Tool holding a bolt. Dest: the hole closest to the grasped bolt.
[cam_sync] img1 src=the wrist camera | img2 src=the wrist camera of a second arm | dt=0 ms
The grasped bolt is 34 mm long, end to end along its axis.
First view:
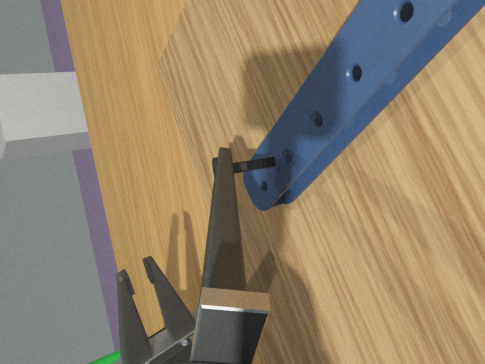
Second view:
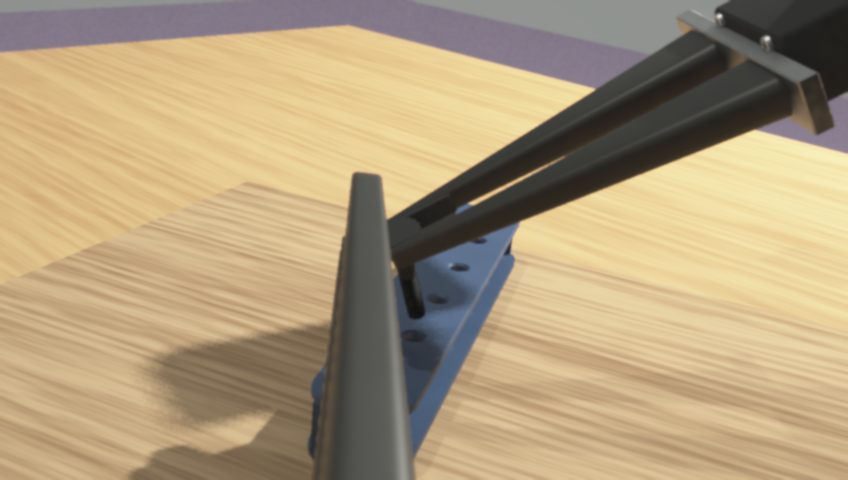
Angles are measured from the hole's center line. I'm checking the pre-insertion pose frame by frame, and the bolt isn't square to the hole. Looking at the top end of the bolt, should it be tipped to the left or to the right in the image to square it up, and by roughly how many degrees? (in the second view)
To the right, about 15°
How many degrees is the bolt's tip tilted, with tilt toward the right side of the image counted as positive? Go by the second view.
15°
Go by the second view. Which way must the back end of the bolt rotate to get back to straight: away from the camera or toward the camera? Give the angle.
Away from the camera, 14°
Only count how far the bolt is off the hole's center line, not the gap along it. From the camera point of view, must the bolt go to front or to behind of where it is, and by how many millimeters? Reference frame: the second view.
To behind, 1.4 mm
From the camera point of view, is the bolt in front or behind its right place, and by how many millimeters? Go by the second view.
In front, 1.4 mm
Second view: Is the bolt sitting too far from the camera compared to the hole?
No
